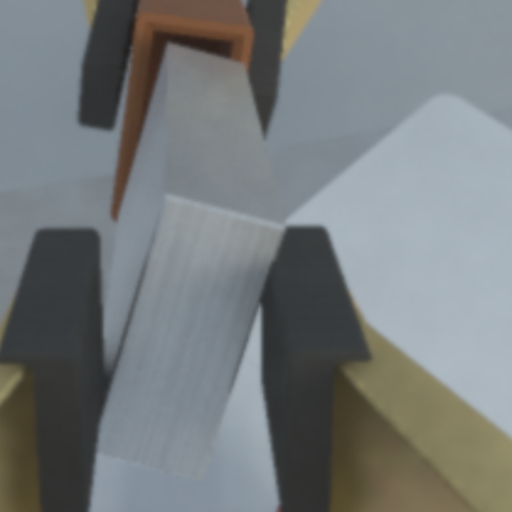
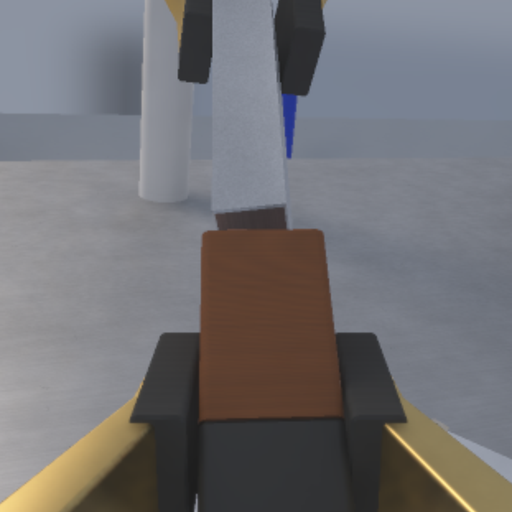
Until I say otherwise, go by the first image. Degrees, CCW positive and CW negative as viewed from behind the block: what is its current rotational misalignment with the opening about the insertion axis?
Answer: -8°

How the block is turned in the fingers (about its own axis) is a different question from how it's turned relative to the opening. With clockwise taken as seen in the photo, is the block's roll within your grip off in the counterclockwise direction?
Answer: No
